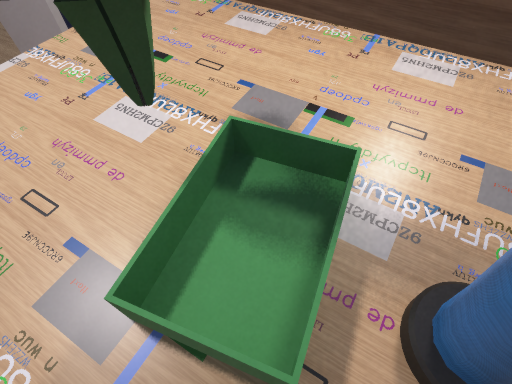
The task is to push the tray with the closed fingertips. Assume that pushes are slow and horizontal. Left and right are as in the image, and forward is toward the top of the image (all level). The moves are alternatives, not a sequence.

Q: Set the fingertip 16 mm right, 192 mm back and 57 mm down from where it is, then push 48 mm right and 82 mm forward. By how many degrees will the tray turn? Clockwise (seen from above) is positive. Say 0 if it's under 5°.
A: 0

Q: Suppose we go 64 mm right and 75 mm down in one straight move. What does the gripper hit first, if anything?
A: The tray

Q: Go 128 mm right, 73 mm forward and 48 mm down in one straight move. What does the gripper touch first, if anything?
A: Nothing
